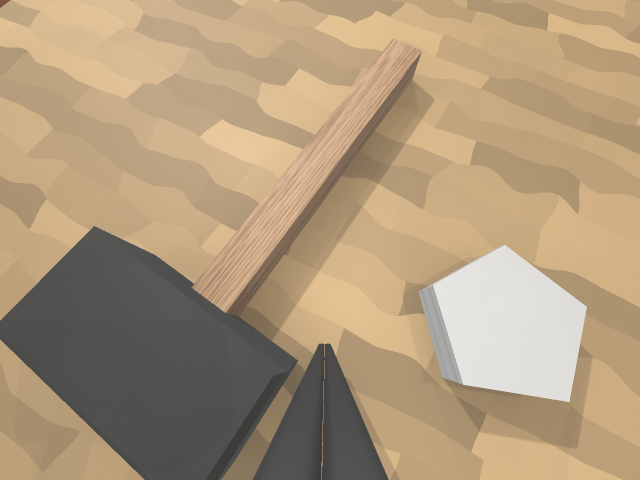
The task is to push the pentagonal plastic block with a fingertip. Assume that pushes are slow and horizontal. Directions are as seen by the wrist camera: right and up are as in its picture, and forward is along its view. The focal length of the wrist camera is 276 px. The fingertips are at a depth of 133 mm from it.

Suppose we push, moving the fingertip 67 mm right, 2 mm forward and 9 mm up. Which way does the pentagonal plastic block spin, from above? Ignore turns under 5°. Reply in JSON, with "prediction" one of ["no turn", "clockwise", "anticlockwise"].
{"prediction": "no turn"}

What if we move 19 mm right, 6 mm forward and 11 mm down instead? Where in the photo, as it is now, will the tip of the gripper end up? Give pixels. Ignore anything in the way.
[361, 370]

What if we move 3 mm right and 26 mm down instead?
[330, 406]

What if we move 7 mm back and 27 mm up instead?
[324, 300]

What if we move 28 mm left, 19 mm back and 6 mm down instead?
[258, 385]

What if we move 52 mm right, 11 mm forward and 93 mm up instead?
[423, 166]
